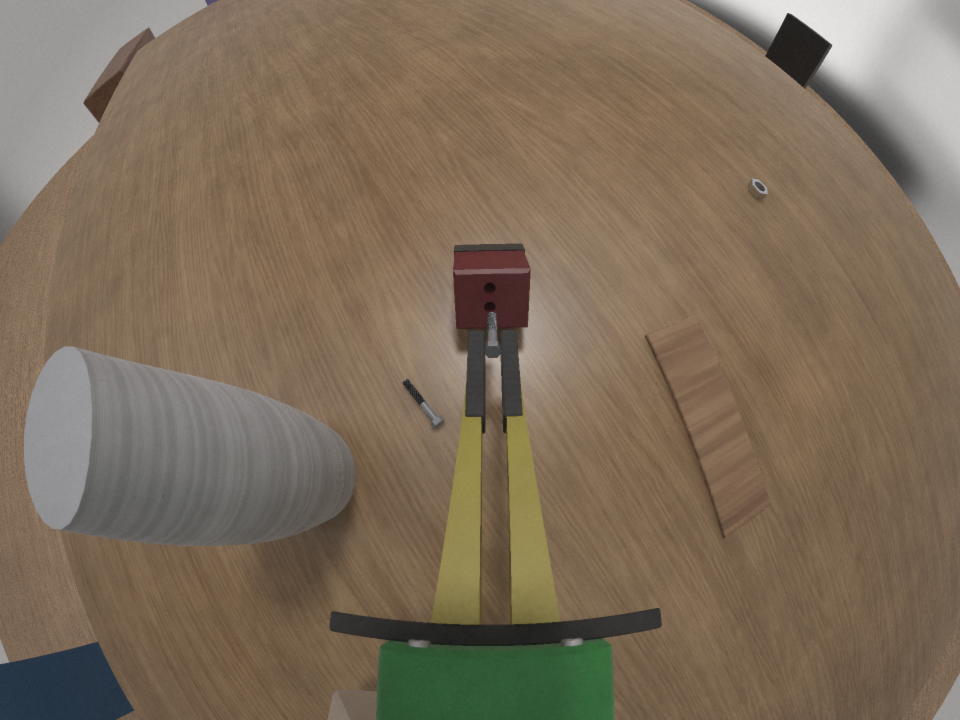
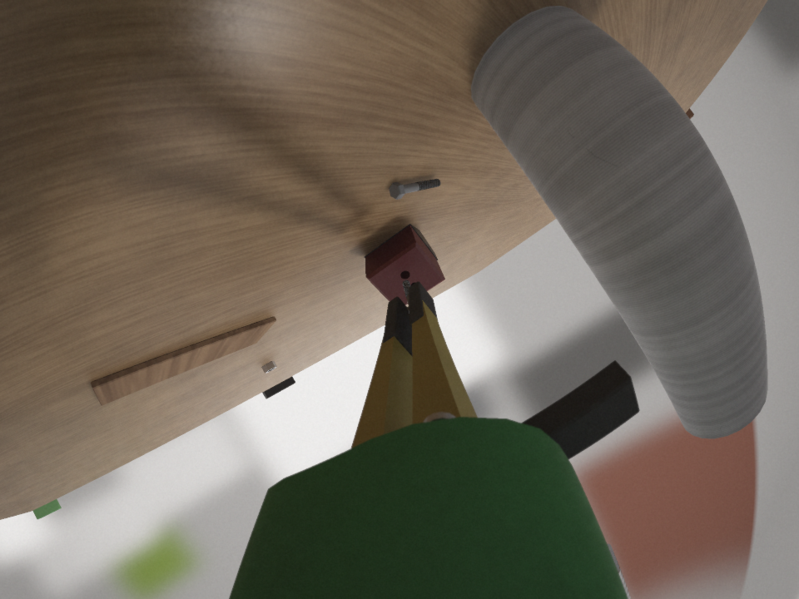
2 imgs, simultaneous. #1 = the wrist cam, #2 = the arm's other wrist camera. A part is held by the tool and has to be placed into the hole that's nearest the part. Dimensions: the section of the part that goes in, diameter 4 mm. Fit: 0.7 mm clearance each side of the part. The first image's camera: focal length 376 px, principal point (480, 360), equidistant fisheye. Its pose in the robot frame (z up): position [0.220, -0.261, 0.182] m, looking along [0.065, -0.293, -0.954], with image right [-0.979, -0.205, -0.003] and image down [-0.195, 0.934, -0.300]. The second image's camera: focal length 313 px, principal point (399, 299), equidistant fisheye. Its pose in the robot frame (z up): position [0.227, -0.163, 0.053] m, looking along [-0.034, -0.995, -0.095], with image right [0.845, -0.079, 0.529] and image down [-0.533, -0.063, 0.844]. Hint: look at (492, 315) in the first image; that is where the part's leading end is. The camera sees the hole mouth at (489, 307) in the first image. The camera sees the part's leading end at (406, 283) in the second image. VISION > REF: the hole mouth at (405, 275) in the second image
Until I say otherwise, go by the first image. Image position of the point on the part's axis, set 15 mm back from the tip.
(492, 333)

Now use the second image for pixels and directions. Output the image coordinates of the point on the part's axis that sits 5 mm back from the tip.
(407, 287)

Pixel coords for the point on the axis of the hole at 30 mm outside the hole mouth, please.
(412, 306)

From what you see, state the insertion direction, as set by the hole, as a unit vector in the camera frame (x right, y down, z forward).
[-0.10, -0.56, 0.82]

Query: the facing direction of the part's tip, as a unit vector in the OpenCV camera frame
[-0.13, -0.53, 0.84]

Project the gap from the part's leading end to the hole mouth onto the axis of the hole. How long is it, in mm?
8.2 mm

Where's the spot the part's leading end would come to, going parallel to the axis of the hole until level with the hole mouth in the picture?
(404, 275)

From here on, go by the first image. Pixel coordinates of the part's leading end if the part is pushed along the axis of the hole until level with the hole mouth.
(491, 307)

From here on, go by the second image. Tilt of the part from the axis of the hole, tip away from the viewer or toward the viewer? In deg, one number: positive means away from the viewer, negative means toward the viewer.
1.6

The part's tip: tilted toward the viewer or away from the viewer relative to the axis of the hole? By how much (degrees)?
1.6° away

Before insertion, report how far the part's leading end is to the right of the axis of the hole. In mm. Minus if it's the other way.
-0.6

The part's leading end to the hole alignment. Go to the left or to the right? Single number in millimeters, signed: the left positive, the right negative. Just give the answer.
-0.6
